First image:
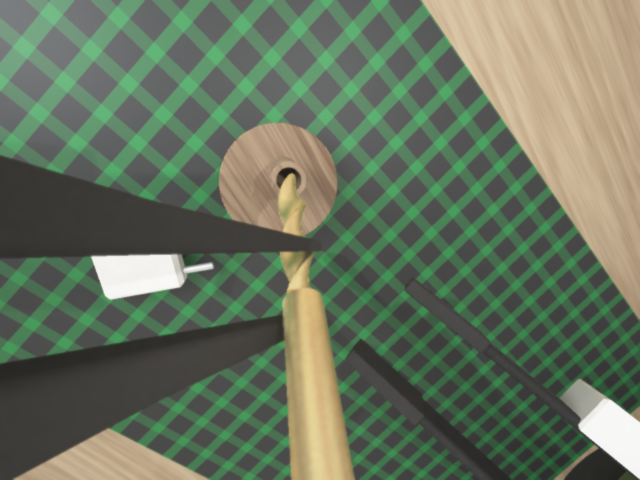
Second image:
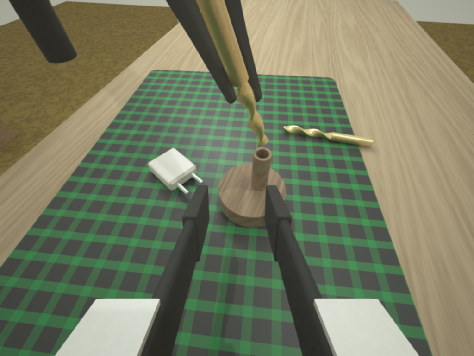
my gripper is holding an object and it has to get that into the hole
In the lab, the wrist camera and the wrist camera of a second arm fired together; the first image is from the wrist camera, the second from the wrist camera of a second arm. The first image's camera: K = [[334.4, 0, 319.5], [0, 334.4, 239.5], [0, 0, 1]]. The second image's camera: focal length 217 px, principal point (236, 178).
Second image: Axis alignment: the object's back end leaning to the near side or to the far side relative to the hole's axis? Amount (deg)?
Near side, 15 degrees
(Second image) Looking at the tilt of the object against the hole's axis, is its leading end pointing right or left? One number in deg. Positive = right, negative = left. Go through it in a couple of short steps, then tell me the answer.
Leading end at (262, 143)
50 mm back along its center line: (245, 95)
If it were straight, that would be at (269, 81)
The difference has a component of 22.5 px left
At about 1.66 px/mm, that's 22.5 / 1.66 = 13.6 mm
Its back end leans asin(13.6 / 50) = 16° that way, so its leading end points right
Answer: 16
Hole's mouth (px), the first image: (289, 180)
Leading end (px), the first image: (289, 185)
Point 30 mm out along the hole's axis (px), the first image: (296, 190)
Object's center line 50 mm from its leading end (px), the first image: (299, 271)
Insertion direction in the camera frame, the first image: [-0.17, -0.29, 0.94]
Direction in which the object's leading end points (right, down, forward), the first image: [-0.13, -0.62, 0.78]
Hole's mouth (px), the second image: (262, 153)
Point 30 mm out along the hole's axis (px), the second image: (266, 123)
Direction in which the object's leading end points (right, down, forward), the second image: [0.31, 0.43, 0.85]
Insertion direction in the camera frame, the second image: [0.01, 0.63, 0.78]
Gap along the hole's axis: 11.2 mm
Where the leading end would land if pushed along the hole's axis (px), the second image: (261, 153)
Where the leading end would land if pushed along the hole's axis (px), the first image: (287, 181)
